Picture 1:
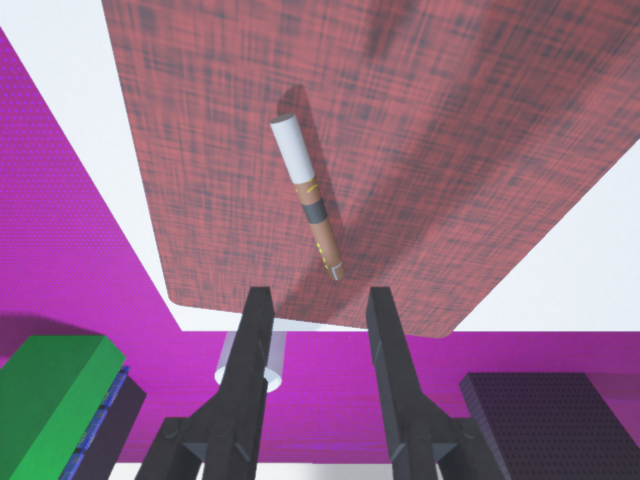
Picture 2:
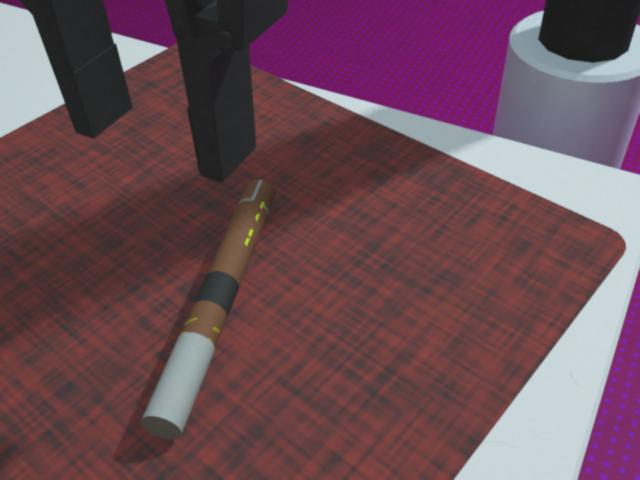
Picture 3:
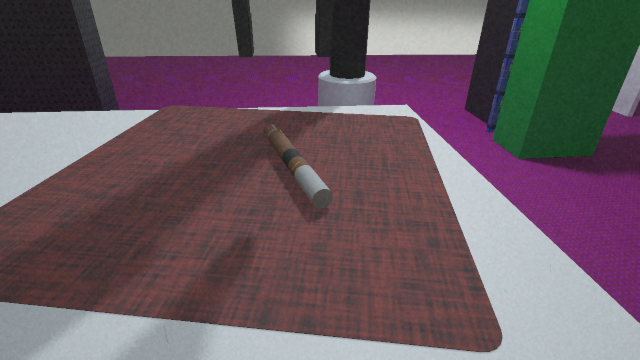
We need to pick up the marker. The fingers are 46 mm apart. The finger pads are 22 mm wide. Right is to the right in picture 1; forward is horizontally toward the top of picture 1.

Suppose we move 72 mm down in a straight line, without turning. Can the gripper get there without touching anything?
Yes.
